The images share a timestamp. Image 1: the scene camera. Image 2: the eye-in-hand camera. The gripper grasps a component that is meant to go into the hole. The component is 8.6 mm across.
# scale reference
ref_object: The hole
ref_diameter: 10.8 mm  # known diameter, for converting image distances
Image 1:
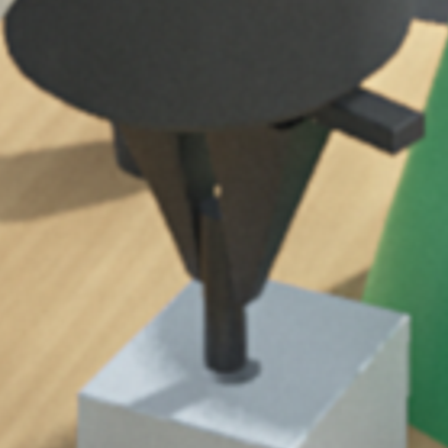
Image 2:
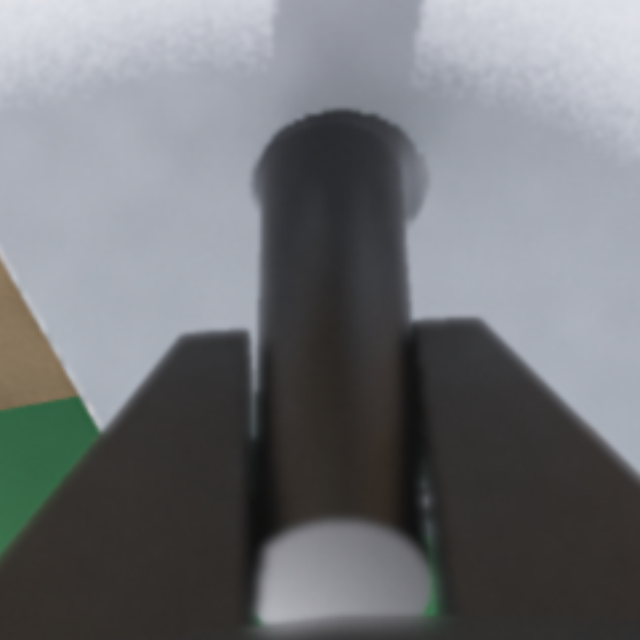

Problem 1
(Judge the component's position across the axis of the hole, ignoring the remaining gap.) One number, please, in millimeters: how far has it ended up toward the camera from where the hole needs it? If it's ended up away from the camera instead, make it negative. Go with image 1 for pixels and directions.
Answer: +2 mm
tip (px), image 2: [332, 183]
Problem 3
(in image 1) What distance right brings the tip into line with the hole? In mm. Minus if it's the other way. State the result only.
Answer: 1
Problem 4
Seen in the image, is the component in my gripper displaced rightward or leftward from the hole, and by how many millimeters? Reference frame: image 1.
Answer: Leftward, 1 mm
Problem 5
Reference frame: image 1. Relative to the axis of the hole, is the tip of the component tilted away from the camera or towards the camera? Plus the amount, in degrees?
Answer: away, 3.1°
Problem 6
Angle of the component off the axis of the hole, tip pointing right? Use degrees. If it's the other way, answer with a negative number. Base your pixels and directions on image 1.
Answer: 1.1
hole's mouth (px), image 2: [339, 184]
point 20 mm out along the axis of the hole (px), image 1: [233, 281]
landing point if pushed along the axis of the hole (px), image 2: [329, 151]
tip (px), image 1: [225, 360]
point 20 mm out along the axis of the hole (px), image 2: [354, 392]
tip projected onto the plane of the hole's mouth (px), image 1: [225, 375]
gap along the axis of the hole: 3 mm
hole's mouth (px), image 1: [232, 369]
